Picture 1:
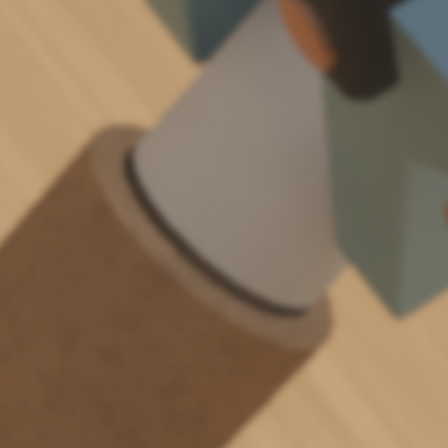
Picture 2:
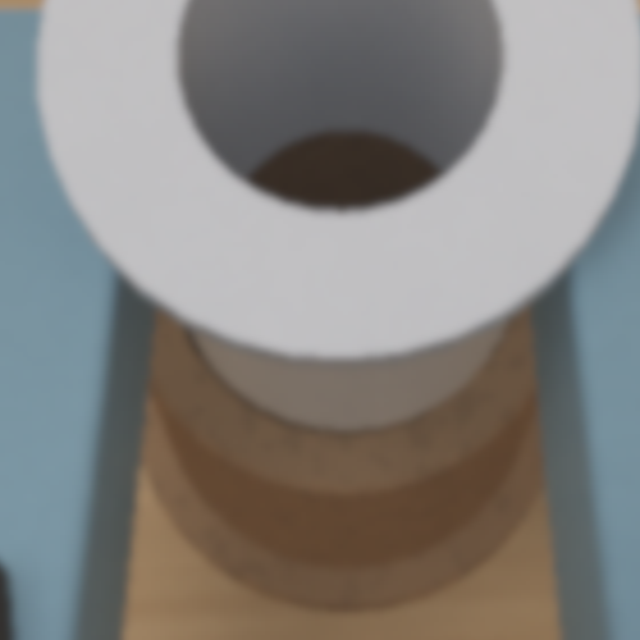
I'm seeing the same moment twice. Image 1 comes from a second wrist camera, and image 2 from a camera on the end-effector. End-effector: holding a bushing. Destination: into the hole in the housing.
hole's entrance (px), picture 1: x=218, y=230
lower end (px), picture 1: x=229, y=221
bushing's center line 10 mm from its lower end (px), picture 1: x=317, y=123
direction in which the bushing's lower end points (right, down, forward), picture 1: [-0.65, 0.69, 0.32]
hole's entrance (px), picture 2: x=344, y=258
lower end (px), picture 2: x=347, y=252
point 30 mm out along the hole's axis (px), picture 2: x=341, y=69
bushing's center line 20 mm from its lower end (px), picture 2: x=343, y=136
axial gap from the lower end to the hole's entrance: 1.1 mm
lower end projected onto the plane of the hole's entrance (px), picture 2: x=347, y=258
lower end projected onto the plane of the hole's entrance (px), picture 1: x=219, y=231
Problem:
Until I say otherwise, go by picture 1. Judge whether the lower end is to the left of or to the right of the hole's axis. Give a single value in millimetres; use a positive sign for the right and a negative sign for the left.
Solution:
0.1
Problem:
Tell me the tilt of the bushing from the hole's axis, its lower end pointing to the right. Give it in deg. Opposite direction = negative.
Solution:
0
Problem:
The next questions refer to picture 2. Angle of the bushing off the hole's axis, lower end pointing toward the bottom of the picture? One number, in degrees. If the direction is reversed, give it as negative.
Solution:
0
